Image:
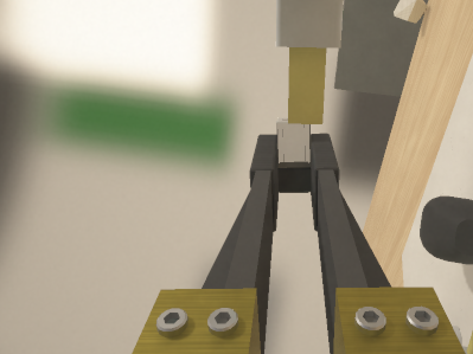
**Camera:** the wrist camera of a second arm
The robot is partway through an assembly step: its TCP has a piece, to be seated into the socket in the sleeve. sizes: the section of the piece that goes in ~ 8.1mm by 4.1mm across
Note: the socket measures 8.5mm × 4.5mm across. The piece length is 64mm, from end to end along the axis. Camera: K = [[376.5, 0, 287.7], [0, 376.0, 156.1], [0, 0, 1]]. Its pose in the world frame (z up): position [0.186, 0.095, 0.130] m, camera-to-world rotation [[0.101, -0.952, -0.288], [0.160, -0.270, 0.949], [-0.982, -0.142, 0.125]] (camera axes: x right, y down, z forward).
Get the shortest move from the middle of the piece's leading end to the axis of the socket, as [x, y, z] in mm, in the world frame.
[-1.4, 55.8, 11.1]

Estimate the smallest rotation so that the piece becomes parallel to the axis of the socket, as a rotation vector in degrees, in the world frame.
[0, -3, 3]

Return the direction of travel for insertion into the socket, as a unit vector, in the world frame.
[-0.99, 0.00, -0.12]

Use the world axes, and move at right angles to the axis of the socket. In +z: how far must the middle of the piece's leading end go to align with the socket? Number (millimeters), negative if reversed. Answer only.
11.1

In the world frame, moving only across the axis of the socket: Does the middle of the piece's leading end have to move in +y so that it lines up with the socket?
Yes

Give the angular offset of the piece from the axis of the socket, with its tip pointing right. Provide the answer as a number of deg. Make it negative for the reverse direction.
-2

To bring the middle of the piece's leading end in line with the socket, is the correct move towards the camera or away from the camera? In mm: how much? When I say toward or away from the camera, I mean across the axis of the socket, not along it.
Unclear from this view: probably between 55.0 mm away and 67.0 mm away. I'd look again from closer, or from another side.

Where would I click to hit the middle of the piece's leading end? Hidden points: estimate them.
(305, 122)

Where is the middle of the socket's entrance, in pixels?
(293, 119)

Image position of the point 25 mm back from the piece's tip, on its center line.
(308, 9)

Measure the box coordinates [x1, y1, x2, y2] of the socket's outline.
[282, 118, 304, 120]

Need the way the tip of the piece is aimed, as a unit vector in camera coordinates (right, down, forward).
[-0.02, 0.95, 0.32]

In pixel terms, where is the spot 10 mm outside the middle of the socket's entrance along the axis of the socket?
(293, 93)

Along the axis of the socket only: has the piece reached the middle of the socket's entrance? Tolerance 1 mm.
No

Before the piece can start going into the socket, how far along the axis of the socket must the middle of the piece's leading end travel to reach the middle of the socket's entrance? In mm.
9.4 mm

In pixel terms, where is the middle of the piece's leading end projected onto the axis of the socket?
(293, 95)

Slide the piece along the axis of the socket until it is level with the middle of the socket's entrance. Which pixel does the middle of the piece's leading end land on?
(305, 159)
